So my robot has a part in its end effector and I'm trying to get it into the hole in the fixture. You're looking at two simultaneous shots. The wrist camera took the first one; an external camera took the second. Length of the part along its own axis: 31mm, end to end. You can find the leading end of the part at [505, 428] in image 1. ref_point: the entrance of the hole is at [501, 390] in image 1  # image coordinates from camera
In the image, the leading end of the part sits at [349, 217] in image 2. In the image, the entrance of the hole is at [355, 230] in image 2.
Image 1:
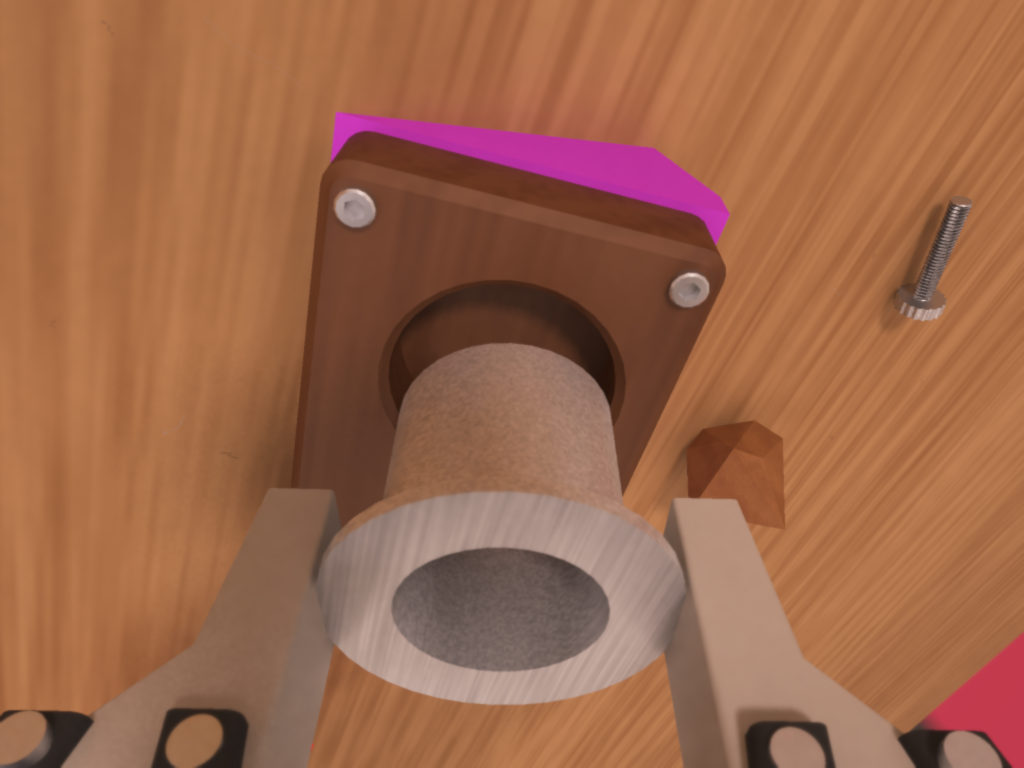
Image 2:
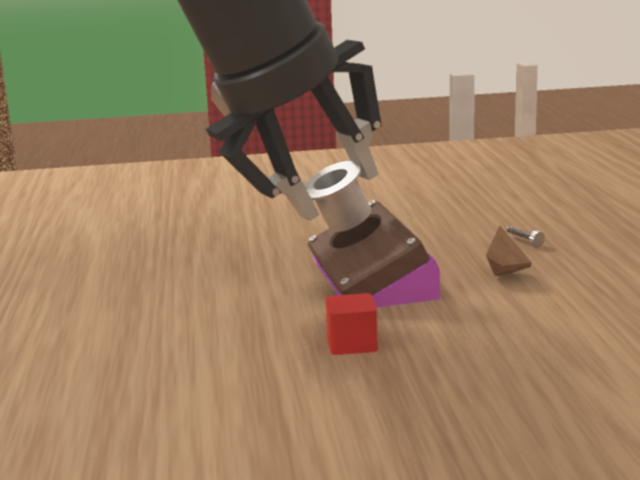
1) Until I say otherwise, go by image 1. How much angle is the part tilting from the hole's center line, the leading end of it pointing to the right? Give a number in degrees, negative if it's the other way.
-1

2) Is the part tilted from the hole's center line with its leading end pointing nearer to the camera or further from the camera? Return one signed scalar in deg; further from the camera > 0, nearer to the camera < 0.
-4

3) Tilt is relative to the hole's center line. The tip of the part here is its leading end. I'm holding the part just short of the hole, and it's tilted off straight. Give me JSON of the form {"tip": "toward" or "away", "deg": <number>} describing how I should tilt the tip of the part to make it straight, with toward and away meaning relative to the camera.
{"tip": "away", "deg": 4}

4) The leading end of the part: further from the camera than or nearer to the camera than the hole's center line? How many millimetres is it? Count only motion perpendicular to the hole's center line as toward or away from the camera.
nearer, 0.4 mm

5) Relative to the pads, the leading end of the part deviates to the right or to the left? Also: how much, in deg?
0°

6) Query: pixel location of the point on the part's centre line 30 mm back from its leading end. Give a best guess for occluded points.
[500, 604]

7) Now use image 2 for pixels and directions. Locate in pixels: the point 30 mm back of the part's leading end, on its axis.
[331, 181]

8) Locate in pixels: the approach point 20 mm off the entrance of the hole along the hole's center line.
[342, 206]

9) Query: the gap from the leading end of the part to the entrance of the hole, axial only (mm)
10.0 mm

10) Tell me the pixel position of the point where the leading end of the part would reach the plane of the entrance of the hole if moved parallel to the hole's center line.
[356, 229]

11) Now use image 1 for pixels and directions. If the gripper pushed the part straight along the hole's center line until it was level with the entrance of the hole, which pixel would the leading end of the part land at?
[507, 388]

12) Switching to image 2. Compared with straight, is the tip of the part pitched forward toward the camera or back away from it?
The tip is pitched back away from the camera.

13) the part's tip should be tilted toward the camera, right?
yes

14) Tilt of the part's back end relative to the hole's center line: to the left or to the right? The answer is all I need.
right

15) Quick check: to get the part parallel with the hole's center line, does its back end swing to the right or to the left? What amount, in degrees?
left, 2°
